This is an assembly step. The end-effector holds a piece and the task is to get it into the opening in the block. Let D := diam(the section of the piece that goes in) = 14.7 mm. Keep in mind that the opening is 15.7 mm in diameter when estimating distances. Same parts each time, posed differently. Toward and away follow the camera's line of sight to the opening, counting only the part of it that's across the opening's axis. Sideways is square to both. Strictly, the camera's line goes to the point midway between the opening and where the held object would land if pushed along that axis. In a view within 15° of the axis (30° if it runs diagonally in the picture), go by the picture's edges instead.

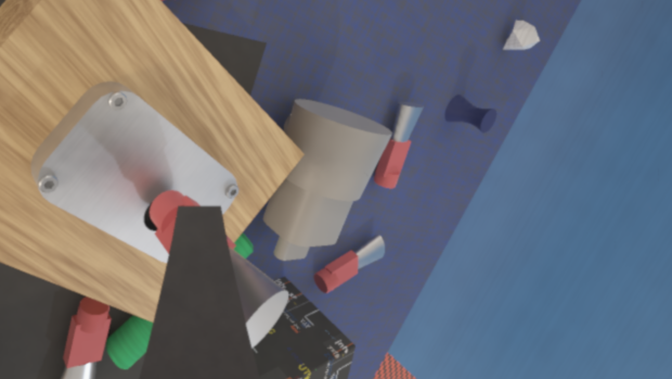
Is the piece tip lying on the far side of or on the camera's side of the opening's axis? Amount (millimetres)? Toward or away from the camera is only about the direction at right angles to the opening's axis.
camera's side, 5.0 mm

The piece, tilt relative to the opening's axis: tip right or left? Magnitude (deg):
right, 1.5°

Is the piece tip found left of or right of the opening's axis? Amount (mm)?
right, 3.2 mm

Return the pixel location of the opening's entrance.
[162, 213]

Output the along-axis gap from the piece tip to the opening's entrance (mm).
4.2 mm

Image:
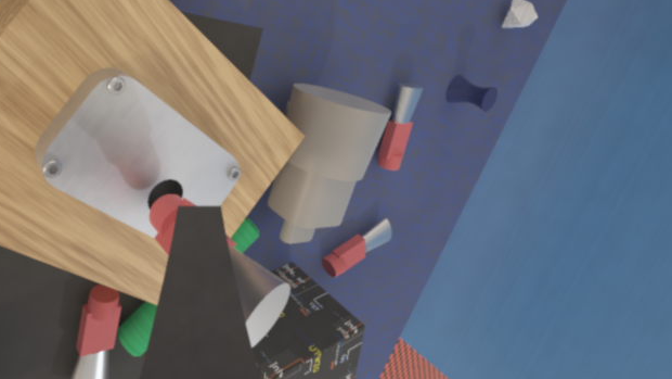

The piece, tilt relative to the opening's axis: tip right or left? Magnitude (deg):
left, 0.3°

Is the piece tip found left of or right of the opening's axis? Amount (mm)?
left, 3.4 mm

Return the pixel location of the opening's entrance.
[165, 197]

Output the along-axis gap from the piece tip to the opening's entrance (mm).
8.2 mm

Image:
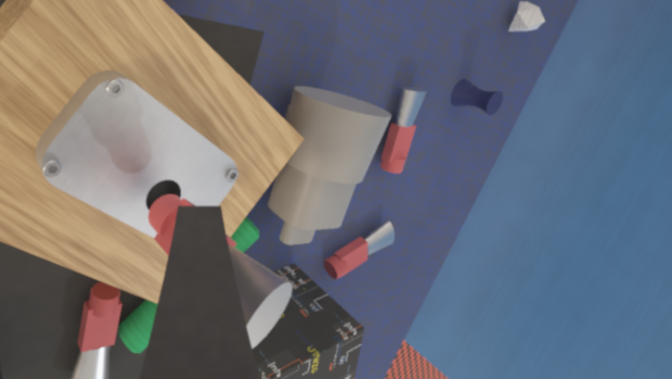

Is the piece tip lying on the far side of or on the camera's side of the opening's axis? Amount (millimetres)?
camera's side, 4.2 mm

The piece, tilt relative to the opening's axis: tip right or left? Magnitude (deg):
left, 2.6°

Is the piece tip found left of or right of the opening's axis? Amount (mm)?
left, 3.2 mm

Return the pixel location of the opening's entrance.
[163, 197]

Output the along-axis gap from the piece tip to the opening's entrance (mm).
11.6 mm

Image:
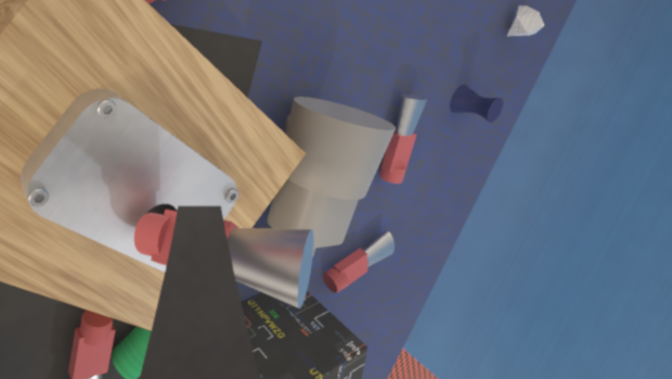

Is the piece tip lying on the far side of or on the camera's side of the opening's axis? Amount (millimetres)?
camera's side, 3.9 mm

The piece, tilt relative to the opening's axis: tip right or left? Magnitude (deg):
left, 31.1°

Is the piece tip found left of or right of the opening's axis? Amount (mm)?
left, 6.4 mm

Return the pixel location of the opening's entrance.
[159, 222]

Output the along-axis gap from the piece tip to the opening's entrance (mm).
3.8 mm

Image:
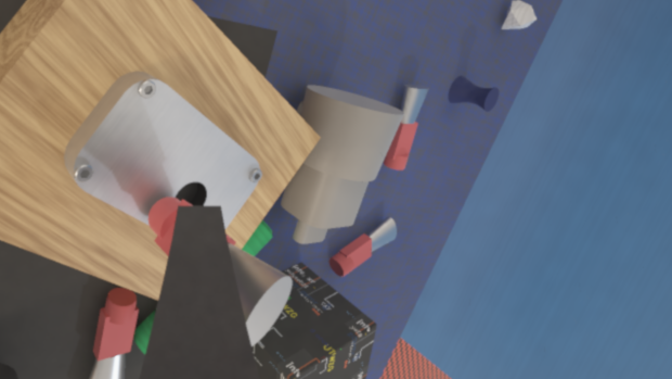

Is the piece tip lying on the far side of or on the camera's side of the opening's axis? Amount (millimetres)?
camera's side, 7.5 mm

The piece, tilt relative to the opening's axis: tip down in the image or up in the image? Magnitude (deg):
down, 1.8°

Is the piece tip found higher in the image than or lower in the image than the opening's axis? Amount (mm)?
lower, 10.7 mm

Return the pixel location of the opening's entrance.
[190, 199]

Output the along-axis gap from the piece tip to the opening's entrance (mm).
3.0 mm
